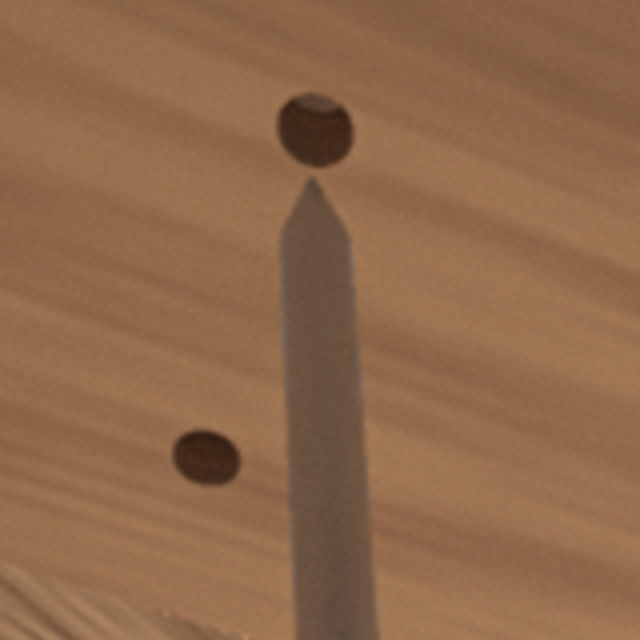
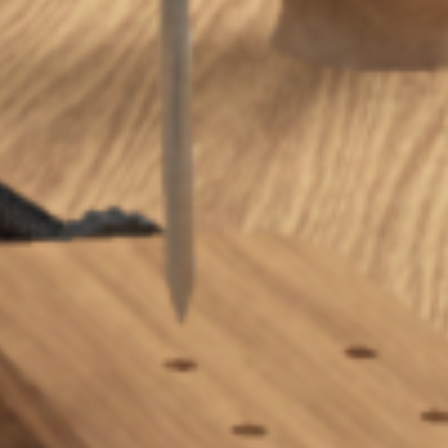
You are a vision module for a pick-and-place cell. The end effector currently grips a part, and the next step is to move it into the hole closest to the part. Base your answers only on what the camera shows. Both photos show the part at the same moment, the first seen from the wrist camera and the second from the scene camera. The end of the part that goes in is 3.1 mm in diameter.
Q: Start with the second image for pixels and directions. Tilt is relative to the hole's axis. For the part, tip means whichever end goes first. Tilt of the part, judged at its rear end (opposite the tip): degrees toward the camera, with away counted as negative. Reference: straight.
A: -2°
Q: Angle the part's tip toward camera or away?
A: away
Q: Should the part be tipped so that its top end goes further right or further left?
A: right
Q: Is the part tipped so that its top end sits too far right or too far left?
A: left
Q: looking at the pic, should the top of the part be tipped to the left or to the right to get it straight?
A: right
